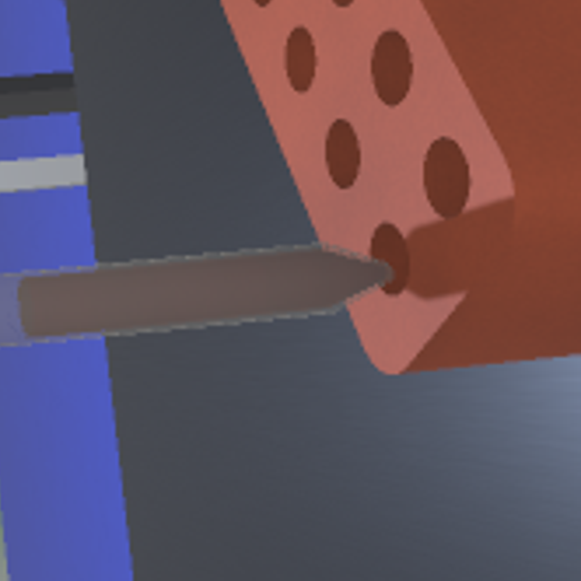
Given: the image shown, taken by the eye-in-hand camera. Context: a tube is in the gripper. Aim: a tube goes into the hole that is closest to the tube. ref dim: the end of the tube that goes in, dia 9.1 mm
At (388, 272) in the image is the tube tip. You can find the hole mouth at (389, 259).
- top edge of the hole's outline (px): (384, 222)
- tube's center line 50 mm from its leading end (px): (7, 309)
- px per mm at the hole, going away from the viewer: 4.1
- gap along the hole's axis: 0.1 mm
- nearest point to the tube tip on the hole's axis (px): (388, 259)
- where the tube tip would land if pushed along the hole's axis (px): (389, 271)
